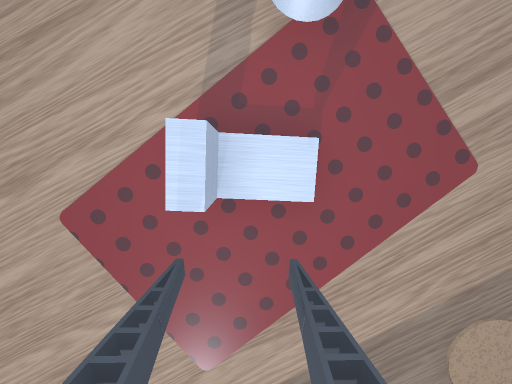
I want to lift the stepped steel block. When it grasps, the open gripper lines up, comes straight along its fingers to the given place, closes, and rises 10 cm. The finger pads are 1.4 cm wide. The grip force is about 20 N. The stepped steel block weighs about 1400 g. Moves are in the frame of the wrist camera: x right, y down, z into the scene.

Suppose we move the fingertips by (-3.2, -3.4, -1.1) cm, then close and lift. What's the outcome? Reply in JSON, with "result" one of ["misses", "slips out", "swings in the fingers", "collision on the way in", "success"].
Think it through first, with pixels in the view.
Open fingertips: (127, 218) and (241, 219)
Their height above the table: 7.4 cm
Way in: clear.
Between the pads: nothing. They close 0.3 cm short of it.
Answer: {"result": "misses"}

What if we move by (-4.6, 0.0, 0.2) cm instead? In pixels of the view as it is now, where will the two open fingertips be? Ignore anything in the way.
(118, 265) and (223, 266)

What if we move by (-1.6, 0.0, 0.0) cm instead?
(160, 266) and (265, 267)

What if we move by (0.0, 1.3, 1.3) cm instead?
(190, 278) and (286, 278)

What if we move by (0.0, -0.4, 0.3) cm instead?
(185, 259) and (288, 260)

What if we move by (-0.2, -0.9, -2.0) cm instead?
(170, 261) and (290, 262)

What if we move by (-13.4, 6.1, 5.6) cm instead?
(58, 313) and (136, 312)

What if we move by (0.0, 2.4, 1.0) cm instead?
(188, 294) and (287, 294)
